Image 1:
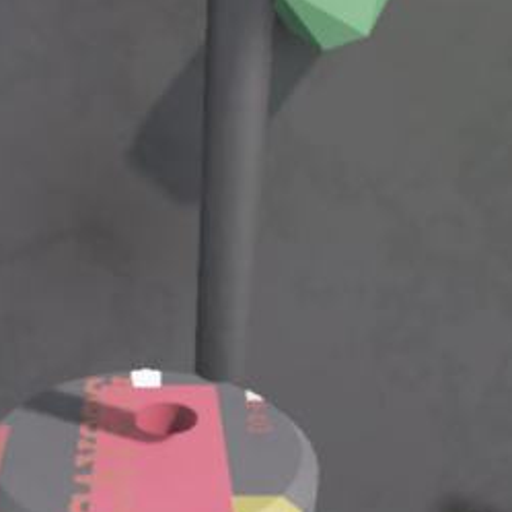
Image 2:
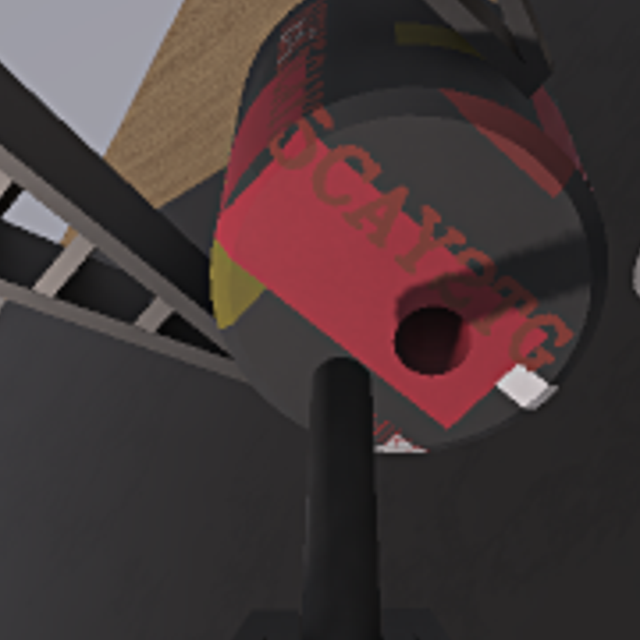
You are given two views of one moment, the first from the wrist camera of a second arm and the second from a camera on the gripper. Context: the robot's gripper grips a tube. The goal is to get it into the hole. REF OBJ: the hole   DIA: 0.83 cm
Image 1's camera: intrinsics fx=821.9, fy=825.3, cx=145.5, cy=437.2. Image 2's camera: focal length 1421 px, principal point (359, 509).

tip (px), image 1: (221, 370)
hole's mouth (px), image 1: (166, 417)
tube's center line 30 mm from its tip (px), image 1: (236, 80)
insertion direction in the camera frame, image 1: [0.00, 0.85, 0.52]
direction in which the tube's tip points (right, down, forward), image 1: [0.00, 0.85, 0.52]
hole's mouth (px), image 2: (432, 341)
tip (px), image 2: (341, 383)
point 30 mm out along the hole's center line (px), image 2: (450, 496)
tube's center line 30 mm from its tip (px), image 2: (341, 560)
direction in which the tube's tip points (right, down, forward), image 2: [-0.01, -0.56, 0.83]
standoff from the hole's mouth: 11 mm
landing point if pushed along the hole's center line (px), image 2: (341, 335)
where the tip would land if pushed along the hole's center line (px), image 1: (217, 450)
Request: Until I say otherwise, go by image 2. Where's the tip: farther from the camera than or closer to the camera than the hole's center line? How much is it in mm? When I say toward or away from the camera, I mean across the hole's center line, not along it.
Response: closer, 1 mm
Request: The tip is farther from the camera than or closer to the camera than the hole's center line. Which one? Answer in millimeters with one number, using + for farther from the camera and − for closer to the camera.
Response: -1
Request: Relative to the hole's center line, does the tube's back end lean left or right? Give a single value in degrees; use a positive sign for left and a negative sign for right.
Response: 0
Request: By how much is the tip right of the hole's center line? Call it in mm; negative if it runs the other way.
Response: -10
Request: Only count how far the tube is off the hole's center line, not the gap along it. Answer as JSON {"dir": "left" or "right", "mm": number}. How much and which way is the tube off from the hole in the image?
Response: {"dir": "left", "mm": 10}
